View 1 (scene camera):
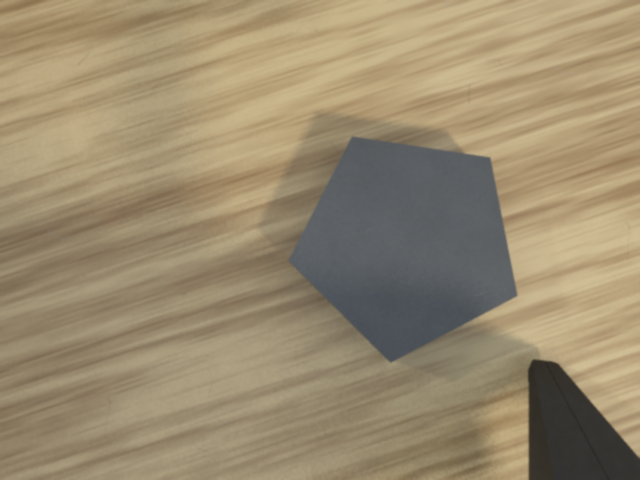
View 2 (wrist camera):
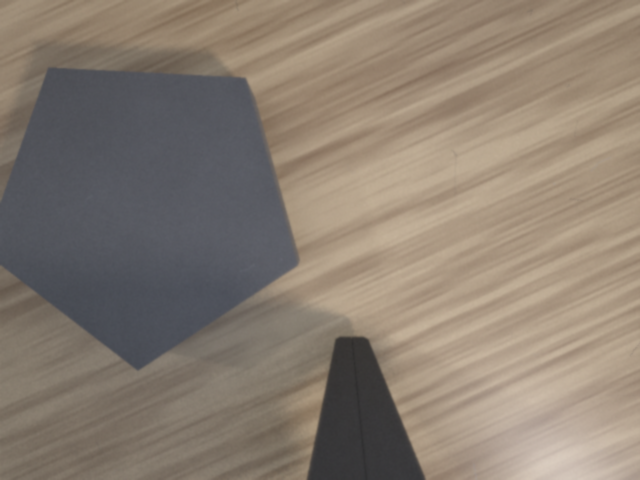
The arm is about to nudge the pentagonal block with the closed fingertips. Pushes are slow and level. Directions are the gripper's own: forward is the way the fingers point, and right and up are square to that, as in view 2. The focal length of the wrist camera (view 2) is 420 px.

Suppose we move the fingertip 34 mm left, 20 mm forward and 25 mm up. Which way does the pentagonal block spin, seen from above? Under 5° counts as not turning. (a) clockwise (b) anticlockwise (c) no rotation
b

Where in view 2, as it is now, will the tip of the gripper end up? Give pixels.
[218, 217]

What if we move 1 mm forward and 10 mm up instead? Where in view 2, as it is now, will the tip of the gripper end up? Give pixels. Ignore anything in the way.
[353, 310]

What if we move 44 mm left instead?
[180, 339]
